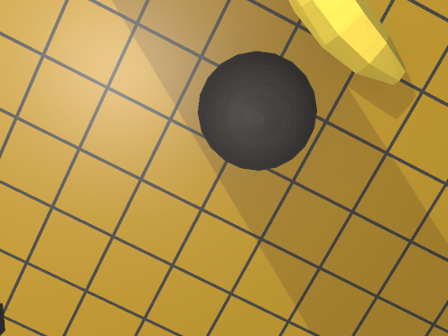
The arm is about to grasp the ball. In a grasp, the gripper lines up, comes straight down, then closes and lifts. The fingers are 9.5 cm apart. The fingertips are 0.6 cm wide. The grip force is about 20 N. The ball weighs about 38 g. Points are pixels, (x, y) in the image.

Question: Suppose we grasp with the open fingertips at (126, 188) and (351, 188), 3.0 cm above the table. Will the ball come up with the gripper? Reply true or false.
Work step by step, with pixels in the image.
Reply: Way in: clear.
Between the pads: nothing. They close 0.5 cm to the side of it.
Answer: false
